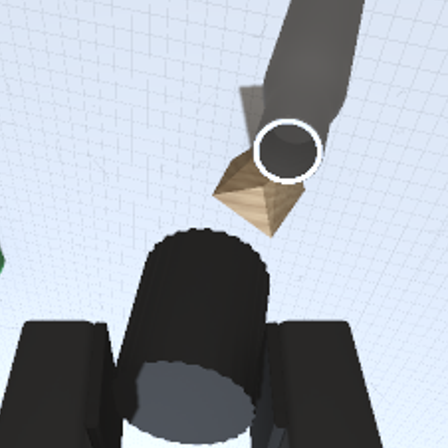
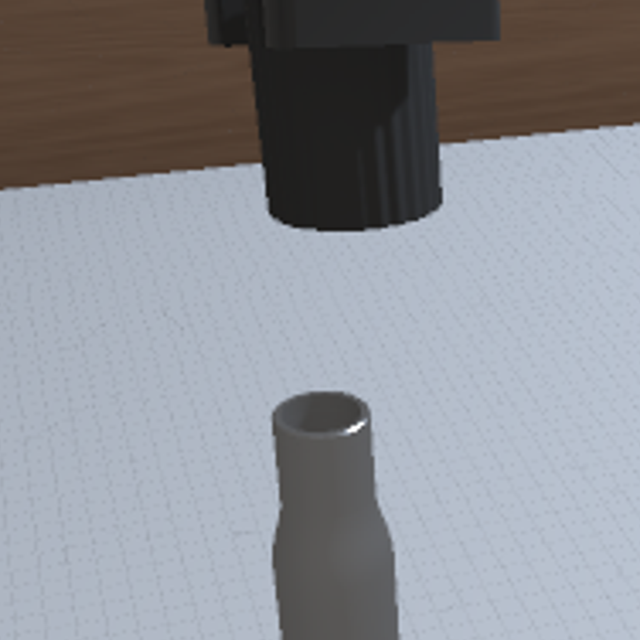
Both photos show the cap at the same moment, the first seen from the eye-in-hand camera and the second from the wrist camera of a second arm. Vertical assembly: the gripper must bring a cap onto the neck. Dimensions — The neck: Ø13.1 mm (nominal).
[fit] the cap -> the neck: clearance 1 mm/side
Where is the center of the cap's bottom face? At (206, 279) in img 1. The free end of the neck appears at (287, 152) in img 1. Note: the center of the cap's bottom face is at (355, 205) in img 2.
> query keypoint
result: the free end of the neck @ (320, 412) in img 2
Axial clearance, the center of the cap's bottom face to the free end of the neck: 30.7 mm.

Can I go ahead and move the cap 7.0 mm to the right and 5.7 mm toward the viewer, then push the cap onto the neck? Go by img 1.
Not yet. Tilt the cap's tail end 5° to the left, pivoting on its leading end. Then make that move, and slide it straight on.
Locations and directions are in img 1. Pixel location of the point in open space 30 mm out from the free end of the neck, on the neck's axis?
(257, 264)
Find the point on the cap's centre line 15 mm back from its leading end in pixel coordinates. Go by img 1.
(192, 350)
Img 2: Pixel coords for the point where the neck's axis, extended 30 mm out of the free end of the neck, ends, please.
(301, 194)
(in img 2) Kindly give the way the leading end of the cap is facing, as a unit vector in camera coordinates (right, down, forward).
[0.03, 0.86, 0.50]
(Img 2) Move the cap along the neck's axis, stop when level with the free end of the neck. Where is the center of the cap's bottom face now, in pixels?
(371, 433)
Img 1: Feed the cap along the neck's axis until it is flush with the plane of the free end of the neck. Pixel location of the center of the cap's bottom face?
(243, 168)
